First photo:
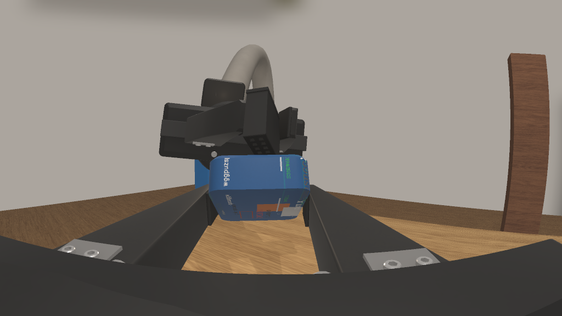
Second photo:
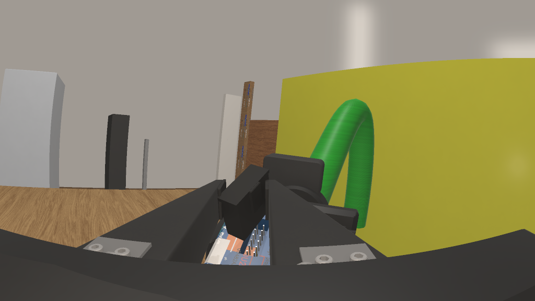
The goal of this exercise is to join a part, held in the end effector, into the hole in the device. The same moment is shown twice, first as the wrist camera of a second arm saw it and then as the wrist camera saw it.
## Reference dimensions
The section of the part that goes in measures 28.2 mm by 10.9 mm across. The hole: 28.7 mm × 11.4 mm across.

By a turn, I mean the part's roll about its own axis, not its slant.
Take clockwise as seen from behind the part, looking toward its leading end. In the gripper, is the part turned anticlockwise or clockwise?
Clockwise
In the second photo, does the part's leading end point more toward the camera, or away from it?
Away
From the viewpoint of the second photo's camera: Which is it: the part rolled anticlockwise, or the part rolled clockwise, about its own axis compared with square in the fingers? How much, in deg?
Clockwise, 31 degrees
